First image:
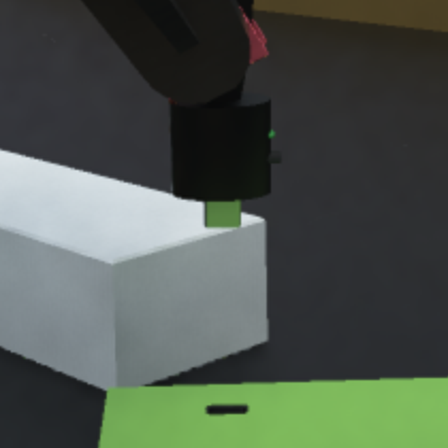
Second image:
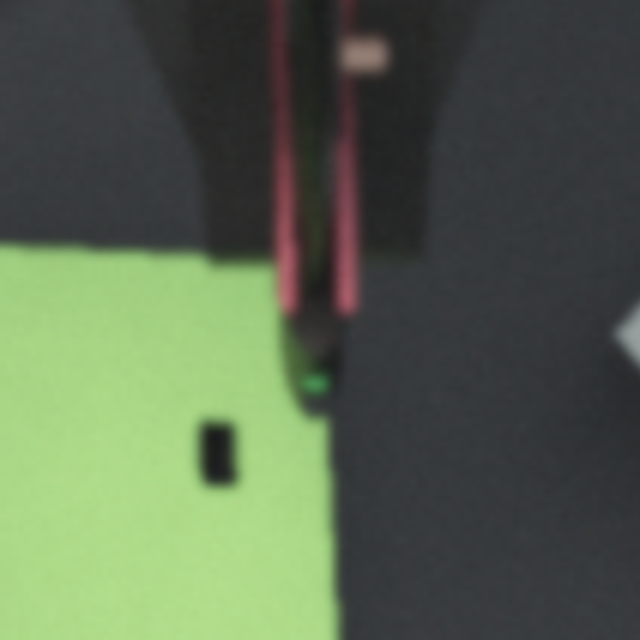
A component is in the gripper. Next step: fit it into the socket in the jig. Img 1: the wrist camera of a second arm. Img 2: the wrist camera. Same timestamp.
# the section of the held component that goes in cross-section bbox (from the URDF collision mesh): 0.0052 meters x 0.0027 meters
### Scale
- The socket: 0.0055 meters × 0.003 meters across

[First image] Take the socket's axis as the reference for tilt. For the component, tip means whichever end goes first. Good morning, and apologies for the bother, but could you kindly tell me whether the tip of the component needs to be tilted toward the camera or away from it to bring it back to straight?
Toward
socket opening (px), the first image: (227, 409)
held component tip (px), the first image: (222, 223)
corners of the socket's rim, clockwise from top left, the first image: (207, 405), (246, 404), (246, 413), (207, 414)
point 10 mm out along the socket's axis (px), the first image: (225, 341)
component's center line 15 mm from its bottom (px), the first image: (220, 128)
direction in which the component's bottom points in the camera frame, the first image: [0.01, 0.92, 0.40]
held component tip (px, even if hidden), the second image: (310, 351)
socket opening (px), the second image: (218, 453)
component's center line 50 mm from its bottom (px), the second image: (316, 46)
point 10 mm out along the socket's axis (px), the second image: (249, 419)
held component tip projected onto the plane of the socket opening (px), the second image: (218, 453)
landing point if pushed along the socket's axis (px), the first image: (227, 409)
